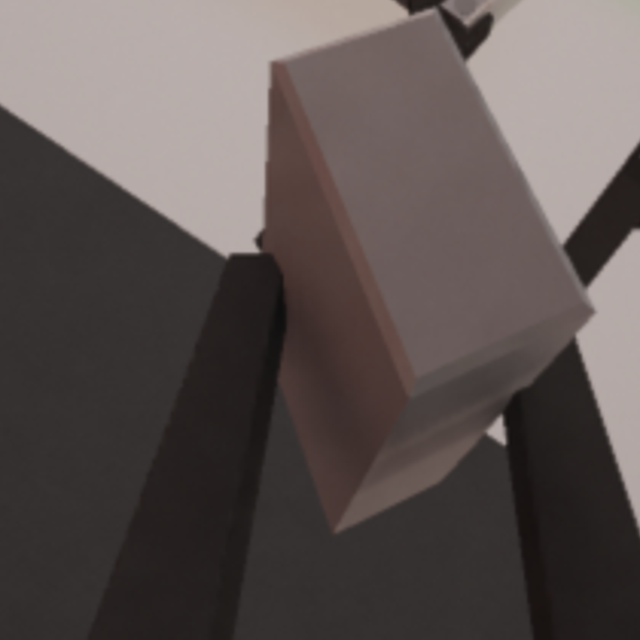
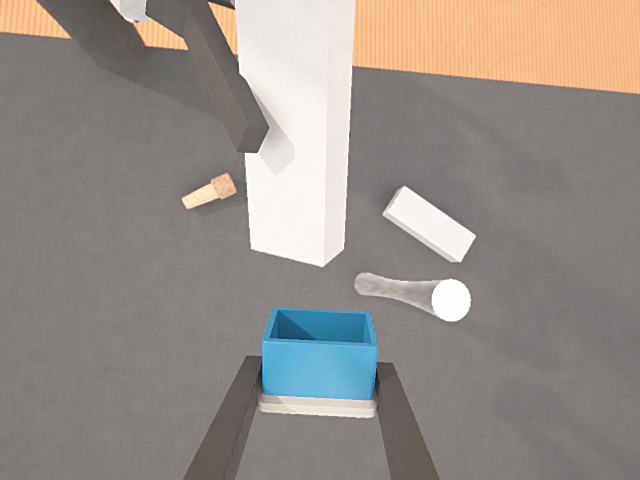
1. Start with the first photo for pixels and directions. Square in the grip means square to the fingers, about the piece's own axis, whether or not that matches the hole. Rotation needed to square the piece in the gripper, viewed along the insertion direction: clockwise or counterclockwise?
Clockwise
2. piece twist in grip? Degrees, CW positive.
-25°
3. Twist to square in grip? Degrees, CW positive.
+25°
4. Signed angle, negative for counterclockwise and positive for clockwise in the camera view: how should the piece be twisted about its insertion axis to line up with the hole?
-26°
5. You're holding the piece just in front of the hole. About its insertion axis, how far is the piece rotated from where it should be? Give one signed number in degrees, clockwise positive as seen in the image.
+26°
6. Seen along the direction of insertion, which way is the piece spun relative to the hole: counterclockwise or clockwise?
It's spun clockwise.
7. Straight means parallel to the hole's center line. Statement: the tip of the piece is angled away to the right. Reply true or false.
false
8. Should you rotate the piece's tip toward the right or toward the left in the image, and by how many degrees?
Toward the right, 4°
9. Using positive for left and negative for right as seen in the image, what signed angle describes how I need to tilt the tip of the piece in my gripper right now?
-4°
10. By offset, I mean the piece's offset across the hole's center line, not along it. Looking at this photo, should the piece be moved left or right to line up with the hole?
It should be moved right.
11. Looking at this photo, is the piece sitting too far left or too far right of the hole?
It's sitting too far left.
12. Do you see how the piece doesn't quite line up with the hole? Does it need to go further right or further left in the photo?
It needs to go further right.
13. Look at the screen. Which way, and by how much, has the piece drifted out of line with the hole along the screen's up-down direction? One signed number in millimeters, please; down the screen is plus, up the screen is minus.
+17.4 mm
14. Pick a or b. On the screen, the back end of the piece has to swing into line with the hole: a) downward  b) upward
a
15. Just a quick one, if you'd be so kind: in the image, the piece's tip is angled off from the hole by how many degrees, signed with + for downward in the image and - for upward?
+3°
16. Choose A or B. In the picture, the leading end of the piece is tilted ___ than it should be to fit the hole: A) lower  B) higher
A
